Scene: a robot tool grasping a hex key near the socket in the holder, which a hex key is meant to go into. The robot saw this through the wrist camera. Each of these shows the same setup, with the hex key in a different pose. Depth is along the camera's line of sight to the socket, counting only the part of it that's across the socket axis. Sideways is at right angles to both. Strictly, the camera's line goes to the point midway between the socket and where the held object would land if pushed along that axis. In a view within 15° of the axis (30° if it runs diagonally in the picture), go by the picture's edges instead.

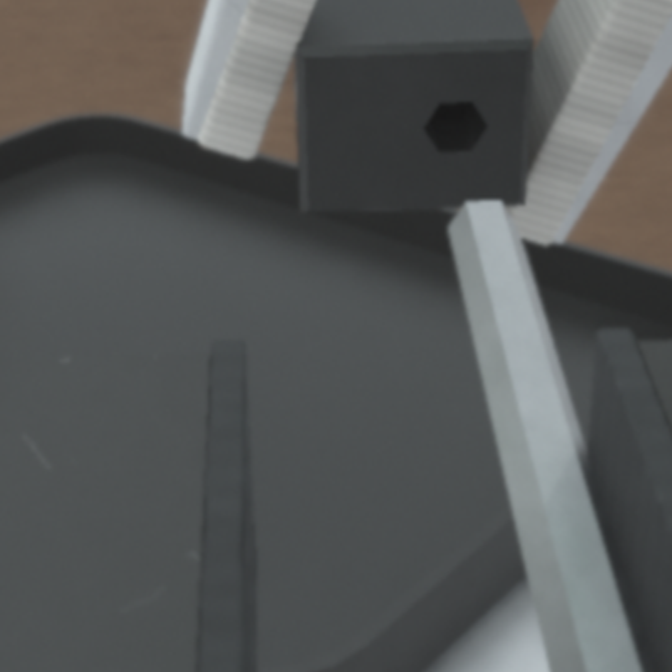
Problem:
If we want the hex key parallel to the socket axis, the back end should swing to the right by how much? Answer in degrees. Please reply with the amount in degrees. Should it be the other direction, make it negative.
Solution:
0

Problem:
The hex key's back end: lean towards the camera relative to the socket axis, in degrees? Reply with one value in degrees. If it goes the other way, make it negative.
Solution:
0

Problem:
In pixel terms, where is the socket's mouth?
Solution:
[455, 127]

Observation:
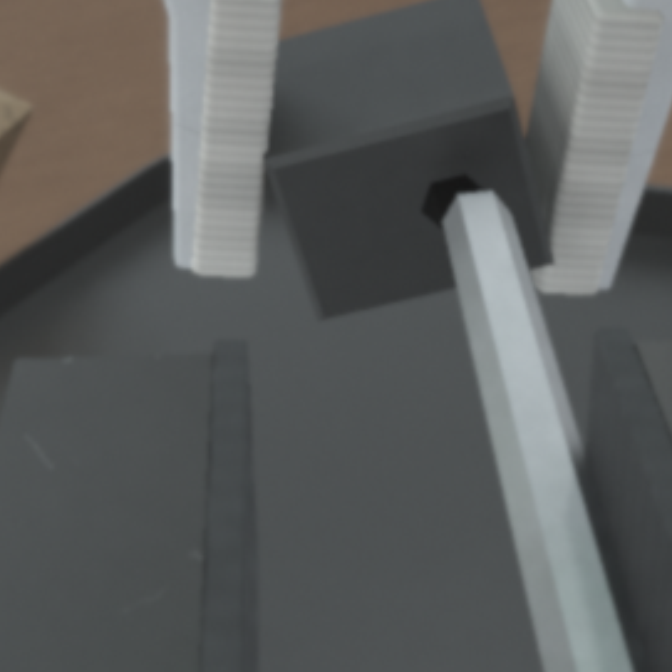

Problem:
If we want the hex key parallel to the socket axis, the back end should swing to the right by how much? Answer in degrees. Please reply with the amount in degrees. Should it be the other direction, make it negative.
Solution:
0

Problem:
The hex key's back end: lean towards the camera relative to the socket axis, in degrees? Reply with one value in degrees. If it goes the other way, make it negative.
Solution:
0

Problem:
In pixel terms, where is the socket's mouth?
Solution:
[454, 203]

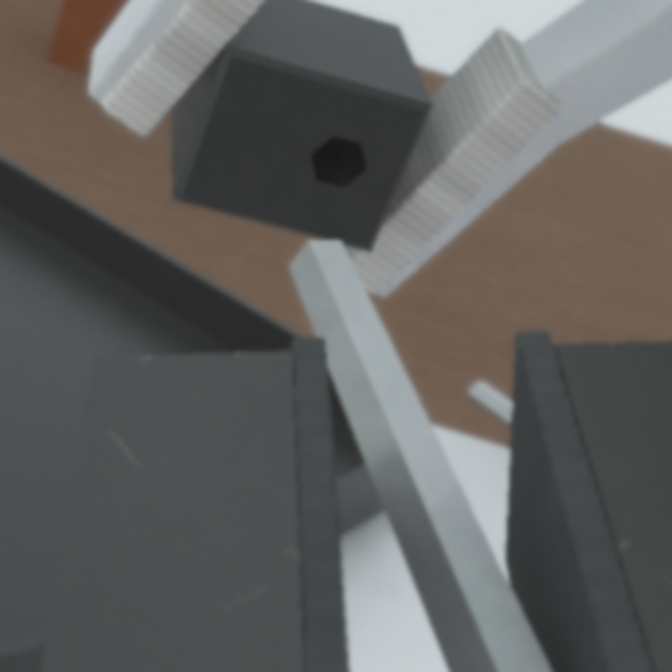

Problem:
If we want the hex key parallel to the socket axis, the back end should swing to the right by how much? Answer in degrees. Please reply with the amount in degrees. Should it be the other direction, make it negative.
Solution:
-6

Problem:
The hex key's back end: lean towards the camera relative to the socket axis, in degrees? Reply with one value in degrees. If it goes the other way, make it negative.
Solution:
+3

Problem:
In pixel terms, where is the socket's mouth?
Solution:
[338, 162]

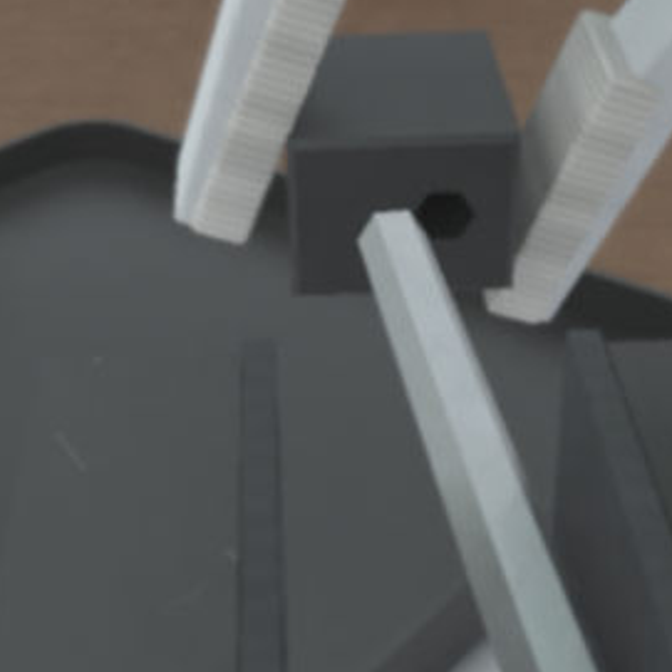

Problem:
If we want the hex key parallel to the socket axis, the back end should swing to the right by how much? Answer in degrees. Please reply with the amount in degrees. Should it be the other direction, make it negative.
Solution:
-6

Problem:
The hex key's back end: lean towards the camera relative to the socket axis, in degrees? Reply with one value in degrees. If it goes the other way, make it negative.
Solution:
+2

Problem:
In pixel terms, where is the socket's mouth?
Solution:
[443, 215]

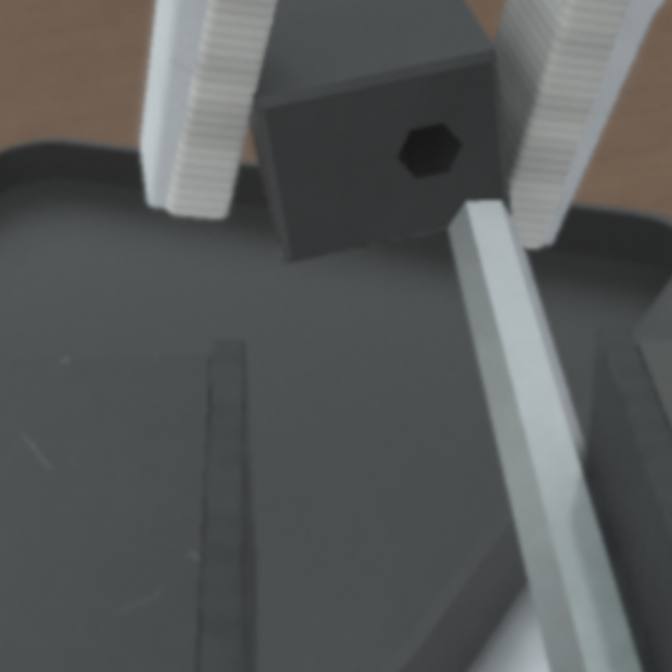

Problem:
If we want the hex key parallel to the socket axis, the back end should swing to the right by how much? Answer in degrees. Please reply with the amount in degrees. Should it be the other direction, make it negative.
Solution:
+6

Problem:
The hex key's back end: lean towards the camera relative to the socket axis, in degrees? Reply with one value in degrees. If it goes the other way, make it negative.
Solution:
+4

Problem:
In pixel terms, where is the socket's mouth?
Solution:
[429, 151]
